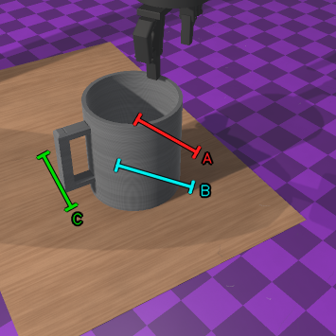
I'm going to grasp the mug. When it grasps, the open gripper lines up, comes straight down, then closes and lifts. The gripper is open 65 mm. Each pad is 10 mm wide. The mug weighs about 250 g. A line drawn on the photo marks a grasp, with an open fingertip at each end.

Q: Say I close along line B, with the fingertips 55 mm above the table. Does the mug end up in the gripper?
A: No.
